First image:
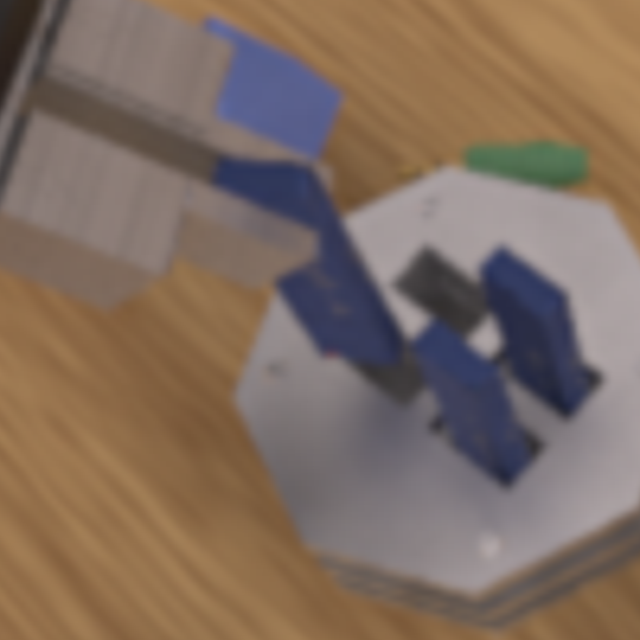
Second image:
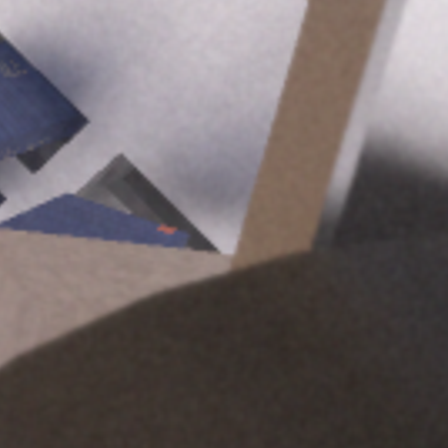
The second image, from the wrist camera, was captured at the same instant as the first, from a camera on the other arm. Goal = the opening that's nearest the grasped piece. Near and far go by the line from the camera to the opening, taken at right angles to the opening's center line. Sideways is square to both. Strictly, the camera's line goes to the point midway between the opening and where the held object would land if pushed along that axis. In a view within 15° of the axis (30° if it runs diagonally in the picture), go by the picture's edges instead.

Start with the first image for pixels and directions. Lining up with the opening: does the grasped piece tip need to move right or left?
right
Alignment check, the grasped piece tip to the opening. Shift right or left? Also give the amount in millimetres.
right, 2.6 mm
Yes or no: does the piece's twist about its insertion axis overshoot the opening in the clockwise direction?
No
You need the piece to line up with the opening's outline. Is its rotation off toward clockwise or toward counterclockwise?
It's off toward counterclockwise.
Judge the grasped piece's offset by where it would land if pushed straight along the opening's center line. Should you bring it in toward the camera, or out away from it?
Out away from it
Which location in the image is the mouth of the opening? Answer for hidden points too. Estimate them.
(386, 357)
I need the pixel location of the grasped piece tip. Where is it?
(364, 347)
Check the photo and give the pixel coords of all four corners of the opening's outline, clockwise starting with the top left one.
(368, 306), (445, 365), (405, 410), (328, 350)
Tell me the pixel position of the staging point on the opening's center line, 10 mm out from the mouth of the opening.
(375, 335)
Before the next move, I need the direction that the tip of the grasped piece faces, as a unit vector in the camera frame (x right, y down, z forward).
[0.05, 0.29, 0.95]
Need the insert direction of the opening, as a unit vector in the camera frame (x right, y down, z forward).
[0.02, 0.30, 0.95]
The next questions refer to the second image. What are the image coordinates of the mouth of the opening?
(146, 236)
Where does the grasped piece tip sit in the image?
(121, 234)
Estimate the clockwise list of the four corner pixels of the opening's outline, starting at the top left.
(62, 204), (120, 152), (240, 270), (173, 321)
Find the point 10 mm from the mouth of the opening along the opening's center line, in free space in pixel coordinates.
(115, 253)
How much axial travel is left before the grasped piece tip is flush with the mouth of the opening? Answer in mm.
12.2 mm
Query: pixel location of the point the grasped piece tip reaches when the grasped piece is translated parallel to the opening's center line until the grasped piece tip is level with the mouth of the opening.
(159, 214)
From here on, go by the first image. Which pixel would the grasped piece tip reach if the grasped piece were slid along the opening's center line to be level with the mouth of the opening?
(378, 374)
